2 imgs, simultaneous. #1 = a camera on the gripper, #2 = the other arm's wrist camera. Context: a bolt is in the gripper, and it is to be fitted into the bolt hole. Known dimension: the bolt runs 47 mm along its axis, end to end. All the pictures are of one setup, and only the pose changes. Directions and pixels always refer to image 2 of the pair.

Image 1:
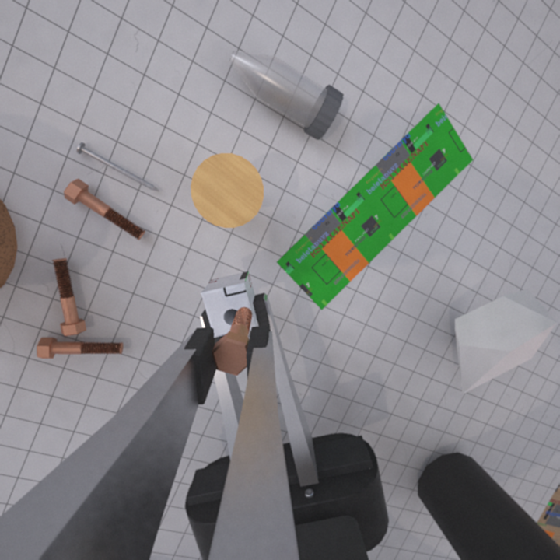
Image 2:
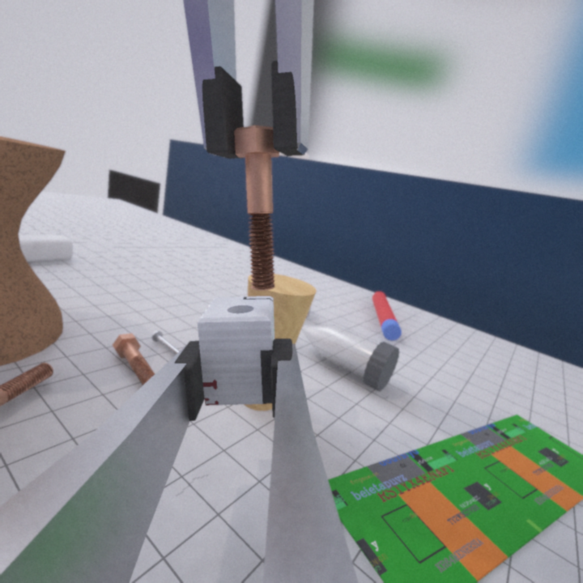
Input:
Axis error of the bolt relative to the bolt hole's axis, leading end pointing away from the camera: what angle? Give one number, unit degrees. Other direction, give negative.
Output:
-1

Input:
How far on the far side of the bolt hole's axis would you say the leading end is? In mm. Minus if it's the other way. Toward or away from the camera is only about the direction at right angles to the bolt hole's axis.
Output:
1

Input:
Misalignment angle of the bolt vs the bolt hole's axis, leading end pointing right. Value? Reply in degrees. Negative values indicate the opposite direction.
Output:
0
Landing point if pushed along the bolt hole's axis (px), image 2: (263, 306)
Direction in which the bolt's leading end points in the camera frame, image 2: [0.02, 0.97, 0.25]

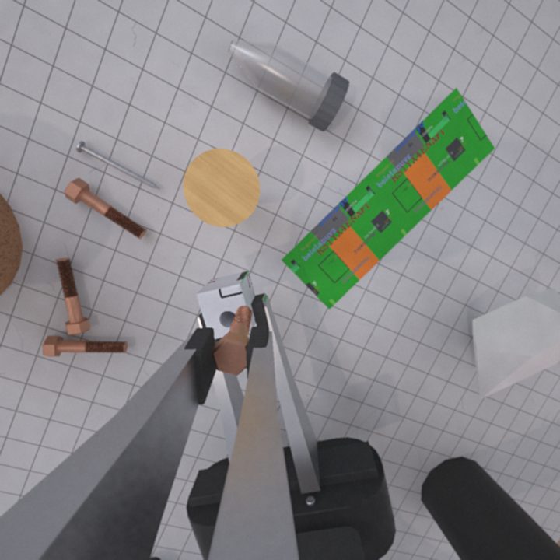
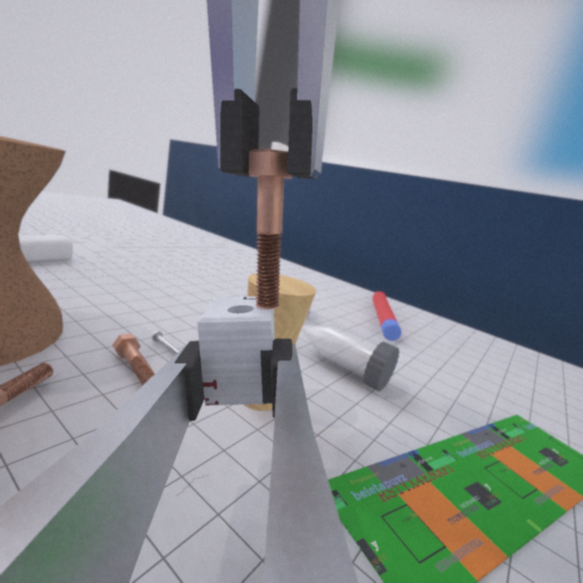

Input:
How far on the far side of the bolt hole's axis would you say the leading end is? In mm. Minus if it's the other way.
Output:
1

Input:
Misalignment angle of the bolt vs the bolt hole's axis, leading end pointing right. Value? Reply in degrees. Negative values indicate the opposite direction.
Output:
-4
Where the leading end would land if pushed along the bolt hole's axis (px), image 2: (267, 307)
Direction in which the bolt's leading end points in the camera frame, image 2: [-0.05, 0.97, 0.26]

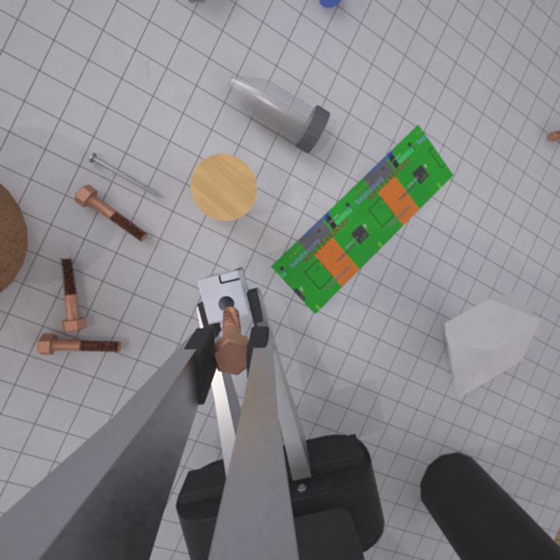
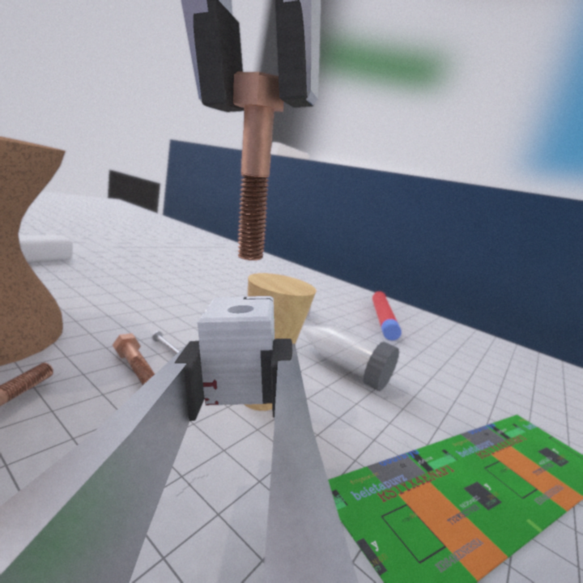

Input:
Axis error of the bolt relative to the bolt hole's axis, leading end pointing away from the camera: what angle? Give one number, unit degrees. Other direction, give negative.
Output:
8

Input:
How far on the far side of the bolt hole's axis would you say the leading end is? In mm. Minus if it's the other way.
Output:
-3

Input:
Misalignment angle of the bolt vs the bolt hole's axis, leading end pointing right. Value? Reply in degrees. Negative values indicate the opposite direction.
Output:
-6
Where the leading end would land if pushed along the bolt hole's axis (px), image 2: (253, 311)
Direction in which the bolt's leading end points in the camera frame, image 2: [-0.10, 0.92, 0.38]

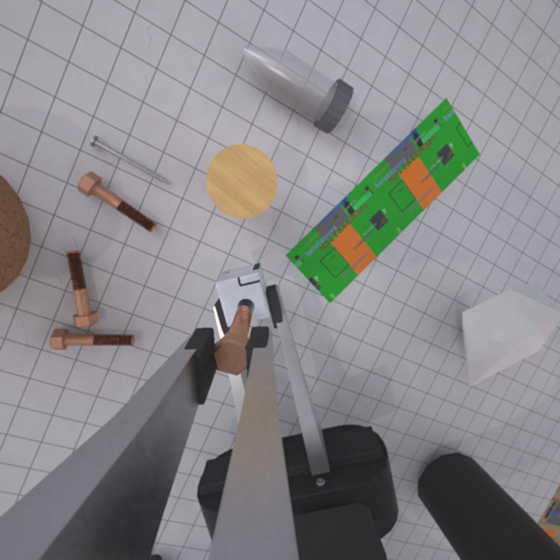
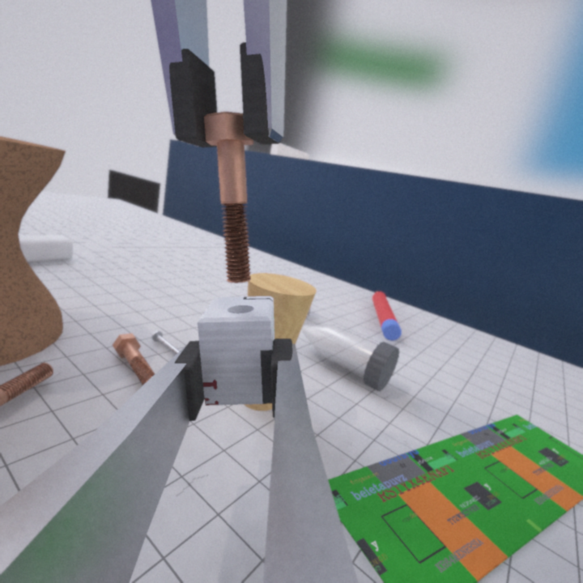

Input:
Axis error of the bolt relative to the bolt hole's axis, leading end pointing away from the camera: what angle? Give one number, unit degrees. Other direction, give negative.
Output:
0

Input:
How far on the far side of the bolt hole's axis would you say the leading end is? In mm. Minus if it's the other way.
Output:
0

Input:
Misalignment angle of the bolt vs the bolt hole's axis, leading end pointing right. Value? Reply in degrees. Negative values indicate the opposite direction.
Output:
0
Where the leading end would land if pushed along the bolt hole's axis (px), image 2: (240, 309)
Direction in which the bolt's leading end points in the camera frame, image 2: [0.02, 0.96, 0.26]
